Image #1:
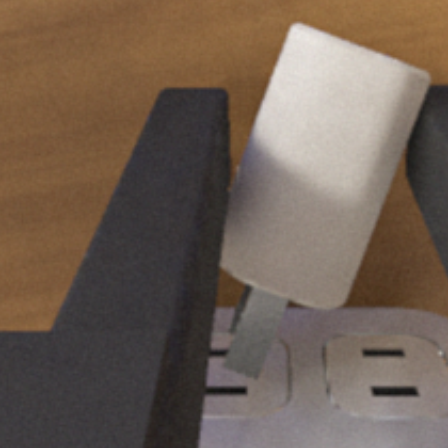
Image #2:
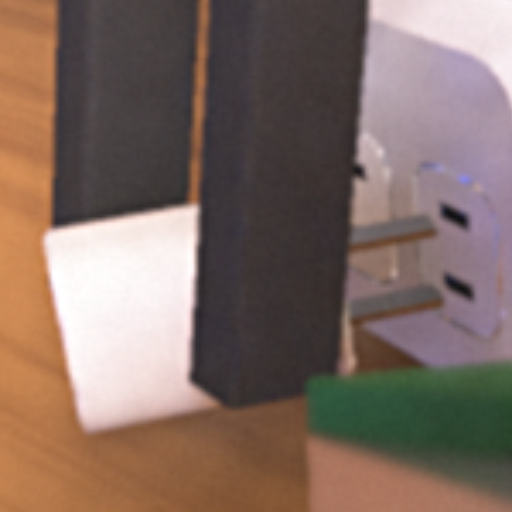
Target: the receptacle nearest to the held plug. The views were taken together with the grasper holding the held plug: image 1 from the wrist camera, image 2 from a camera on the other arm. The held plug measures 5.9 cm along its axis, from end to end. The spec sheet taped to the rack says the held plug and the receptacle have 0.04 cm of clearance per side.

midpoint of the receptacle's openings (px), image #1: (226, 370)
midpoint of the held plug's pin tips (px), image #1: (241, 354)
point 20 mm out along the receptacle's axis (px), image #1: (225, 260)
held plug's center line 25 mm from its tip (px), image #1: (290, 225)
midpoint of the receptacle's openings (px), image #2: (456, 252)
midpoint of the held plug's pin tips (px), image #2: (437, 260)
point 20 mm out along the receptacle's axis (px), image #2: (354, 290)
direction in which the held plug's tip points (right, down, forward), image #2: [0.94, -0.19, 0.30]
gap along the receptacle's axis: 2.2 mm
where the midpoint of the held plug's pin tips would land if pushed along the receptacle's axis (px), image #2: (447, 256)
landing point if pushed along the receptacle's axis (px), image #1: (241, 366)
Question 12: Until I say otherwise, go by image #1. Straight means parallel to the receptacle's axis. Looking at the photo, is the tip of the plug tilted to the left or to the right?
To the left.
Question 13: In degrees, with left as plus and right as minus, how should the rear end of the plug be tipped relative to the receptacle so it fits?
+21°
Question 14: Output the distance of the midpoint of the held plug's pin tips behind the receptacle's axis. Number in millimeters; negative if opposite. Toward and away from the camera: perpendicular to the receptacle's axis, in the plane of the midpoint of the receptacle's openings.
+1.4
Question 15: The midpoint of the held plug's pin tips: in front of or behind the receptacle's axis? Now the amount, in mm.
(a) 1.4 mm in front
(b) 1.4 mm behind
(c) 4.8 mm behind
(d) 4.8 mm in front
b
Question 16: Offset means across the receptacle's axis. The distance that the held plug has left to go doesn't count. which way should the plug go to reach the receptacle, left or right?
left
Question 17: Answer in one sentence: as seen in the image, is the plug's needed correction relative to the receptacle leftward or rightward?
Its needed correction is leftward.
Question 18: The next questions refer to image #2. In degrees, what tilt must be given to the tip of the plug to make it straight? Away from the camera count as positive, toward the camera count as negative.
+19°
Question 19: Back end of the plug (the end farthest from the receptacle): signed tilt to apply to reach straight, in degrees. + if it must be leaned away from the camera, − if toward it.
-19°
